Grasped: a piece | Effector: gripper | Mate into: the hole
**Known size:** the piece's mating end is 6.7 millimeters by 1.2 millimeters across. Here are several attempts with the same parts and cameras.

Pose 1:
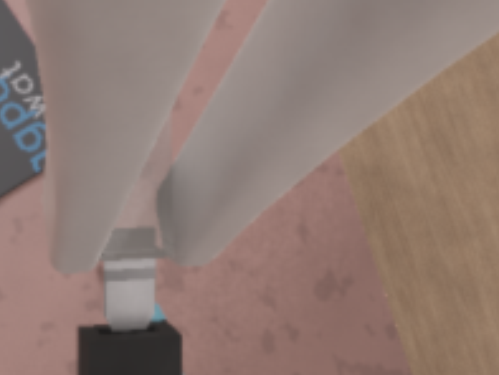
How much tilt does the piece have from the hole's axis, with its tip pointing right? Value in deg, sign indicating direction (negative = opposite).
0.0

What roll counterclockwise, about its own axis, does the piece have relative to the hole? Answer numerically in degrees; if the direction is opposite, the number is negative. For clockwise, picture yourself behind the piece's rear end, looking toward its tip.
0.0

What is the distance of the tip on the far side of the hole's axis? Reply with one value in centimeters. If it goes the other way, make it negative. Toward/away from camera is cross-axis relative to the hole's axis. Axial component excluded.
0.0

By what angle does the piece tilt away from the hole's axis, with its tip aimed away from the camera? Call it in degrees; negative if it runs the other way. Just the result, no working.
0.0
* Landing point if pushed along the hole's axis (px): x=128, y=330
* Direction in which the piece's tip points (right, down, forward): [0.01, 0.99, 0.13]

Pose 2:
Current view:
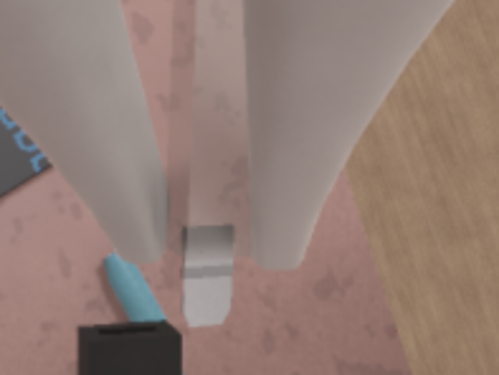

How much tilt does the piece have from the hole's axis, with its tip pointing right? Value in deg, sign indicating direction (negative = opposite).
-1.1

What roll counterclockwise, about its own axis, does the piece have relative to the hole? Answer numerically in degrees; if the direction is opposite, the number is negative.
1.7

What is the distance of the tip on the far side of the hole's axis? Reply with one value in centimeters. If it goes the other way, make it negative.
0.3

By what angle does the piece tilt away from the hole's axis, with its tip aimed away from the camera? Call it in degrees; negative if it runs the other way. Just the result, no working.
3.2
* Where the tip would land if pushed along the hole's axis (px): x=204, y=325
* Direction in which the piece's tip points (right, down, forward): [-0.01, 0.98, 0.19]

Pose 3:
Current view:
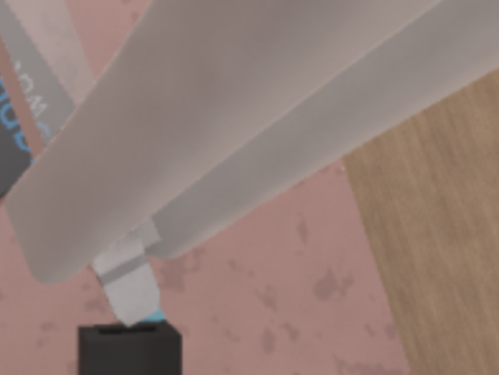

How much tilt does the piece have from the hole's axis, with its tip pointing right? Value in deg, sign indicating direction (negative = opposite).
19.9

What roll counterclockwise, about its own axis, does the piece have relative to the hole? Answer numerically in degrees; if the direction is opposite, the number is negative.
7.4

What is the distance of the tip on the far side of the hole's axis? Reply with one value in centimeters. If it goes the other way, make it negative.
0.0

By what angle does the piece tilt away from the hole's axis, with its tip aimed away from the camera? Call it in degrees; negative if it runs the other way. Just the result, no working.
11.0
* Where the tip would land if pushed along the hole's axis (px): x=142, y=331
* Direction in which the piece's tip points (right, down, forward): [0.36, 0.89, 0.28]
